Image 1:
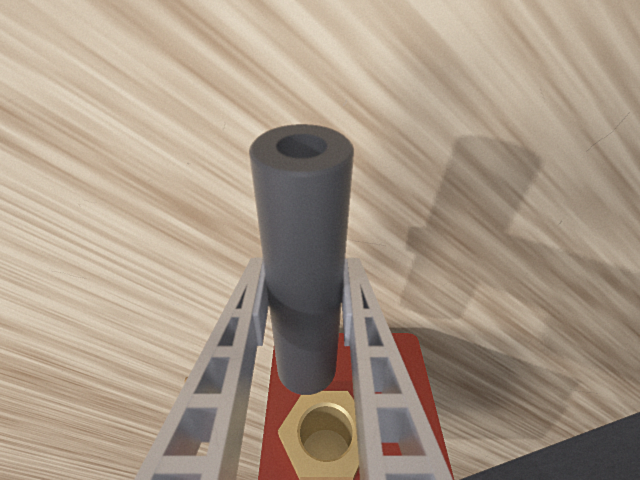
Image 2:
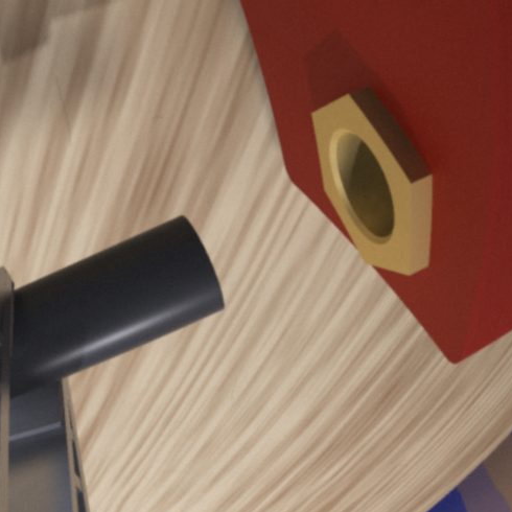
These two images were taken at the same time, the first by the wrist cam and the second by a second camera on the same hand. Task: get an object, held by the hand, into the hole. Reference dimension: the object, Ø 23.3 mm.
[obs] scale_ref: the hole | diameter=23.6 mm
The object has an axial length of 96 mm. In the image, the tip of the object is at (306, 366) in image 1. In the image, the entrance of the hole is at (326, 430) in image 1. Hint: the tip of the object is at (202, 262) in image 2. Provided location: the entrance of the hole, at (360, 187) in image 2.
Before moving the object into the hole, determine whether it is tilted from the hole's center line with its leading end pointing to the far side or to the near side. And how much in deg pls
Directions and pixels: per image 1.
far side, 4.6 degrees
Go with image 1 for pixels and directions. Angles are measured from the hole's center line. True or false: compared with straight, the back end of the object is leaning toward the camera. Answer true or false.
true
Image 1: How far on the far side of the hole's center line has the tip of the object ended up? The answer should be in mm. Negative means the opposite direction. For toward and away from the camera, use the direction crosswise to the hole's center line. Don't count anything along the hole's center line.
+7
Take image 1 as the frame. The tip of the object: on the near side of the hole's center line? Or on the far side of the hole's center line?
far side
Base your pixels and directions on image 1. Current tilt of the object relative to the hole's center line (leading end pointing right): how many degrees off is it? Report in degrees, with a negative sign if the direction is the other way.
-0.6
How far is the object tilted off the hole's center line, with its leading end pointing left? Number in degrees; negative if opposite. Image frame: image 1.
+0.6
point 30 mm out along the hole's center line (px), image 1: (327, 394)
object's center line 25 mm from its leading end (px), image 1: (306, 330)
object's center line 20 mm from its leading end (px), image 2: (121, 298)
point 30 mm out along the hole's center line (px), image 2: (239, 237)
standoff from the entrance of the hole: 38 mm
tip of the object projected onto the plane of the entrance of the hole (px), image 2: (346, 202)
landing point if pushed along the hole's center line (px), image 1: (308, 414)
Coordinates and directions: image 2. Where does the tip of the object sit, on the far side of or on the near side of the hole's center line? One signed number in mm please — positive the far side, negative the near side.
+11
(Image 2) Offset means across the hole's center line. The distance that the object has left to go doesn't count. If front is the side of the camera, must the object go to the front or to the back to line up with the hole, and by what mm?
To the front, 11 mm.
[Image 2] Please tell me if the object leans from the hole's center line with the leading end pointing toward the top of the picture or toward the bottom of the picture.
up
